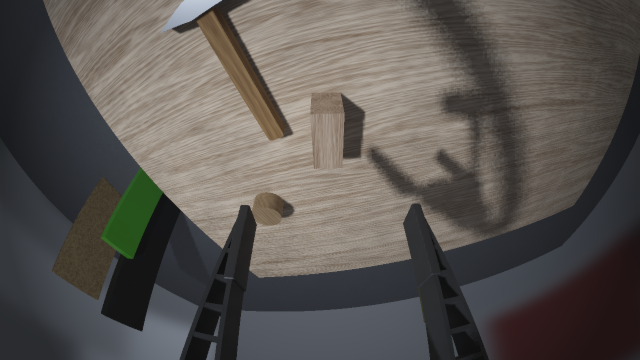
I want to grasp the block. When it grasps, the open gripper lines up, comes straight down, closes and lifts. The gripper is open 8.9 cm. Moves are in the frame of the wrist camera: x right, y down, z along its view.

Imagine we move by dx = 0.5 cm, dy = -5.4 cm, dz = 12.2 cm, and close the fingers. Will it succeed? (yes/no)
no

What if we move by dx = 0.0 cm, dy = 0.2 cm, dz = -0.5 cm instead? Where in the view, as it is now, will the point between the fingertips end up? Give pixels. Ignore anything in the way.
(331, 221)

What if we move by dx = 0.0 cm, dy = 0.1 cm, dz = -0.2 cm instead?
(332, 218)
